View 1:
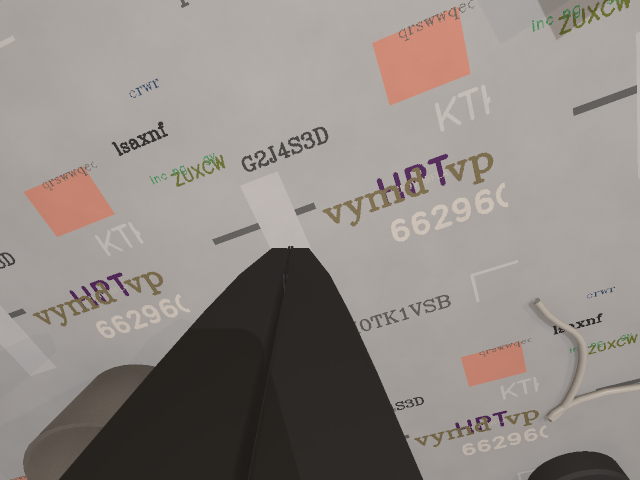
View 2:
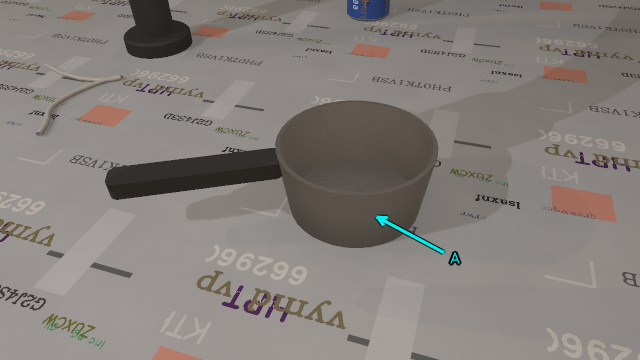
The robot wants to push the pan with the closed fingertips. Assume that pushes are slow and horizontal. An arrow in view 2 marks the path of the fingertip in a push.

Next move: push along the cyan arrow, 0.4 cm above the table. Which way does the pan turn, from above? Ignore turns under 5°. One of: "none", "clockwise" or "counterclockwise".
none

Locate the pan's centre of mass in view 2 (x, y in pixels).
(344, 179)
